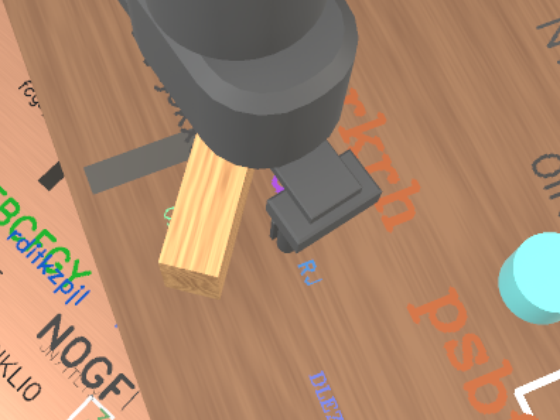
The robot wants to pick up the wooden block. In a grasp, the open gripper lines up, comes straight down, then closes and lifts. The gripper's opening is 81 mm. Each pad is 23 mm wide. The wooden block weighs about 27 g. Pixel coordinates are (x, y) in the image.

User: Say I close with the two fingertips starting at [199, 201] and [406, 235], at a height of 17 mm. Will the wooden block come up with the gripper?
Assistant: No
